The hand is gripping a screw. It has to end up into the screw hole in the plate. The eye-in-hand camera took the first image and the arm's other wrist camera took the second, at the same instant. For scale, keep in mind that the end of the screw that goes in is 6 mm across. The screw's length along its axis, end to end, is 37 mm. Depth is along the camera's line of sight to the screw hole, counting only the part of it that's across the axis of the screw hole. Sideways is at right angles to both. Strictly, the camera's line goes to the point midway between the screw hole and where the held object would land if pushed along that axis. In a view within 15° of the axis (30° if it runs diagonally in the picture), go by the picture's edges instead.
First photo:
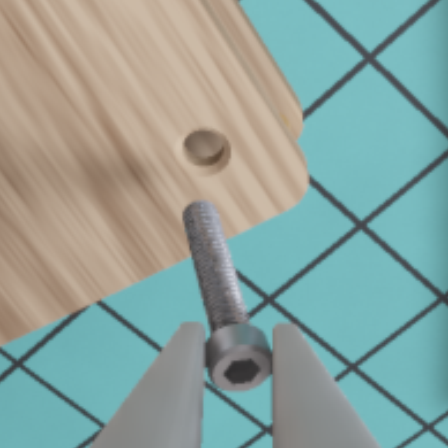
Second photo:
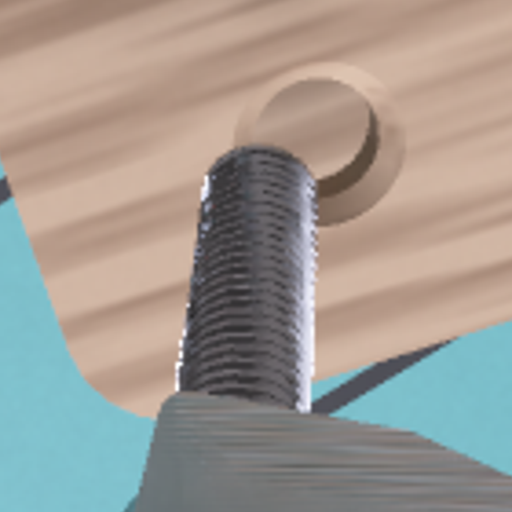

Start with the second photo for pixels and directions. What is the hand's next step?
Swing the screw's back end 12° to the right and 5° toward the viewer, pivoting on its tip. Move the screw 3.9 mm to the right and 3.0 mm away from the viewer. Then slide it straight in.
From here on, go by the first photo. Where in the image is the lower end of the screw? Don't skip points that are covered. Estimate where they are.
(199,213)
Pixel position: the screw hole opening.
(202,152)
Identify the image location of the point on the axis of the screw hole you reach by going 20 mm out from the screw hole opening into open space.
(197,212)
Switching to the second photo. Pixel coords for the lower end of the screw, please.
(260,193)
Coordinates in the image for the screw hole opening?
(319,145)
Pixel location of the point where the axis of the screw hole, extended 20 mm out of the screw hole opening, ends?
(378,263)
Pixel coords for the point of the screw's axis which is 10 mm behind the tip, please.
(251,289)
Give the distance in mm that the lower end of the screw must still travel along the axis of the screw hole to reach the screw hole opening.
12.2 mm
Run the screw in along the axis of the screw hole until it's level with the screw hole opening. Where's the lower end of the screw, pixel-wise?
(234,127)
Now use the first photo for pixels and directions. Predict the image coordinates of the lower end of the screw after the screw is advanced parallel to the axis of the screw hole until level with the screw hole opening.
(202,177)
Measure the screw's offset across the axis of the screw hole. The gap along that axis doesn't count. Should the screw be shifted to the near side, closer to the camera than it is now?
Yes
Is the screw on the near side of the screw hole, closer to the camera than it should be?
No
